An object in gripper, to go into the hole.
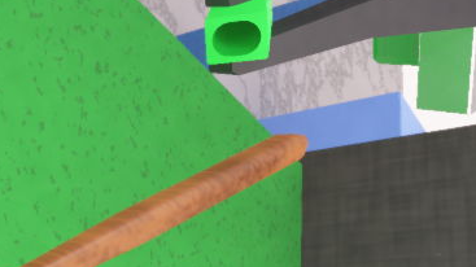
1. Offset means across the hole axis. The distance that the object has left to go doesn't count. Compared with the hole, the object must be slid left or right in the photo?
Left

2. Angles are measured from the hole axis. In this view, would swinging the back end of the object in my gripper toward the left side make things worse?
Yes

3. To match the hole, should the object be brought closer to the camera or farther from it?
Closer

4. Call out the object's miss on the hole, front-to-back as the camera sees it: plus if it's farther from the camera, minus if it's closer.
+21.1 mm

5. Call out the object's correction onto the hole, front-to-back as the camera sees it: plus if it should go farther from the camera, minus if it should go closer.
-21.1 mm

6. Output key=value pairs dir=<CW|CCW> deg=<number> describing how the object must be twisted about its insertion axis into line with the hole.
dir=CW deg=6
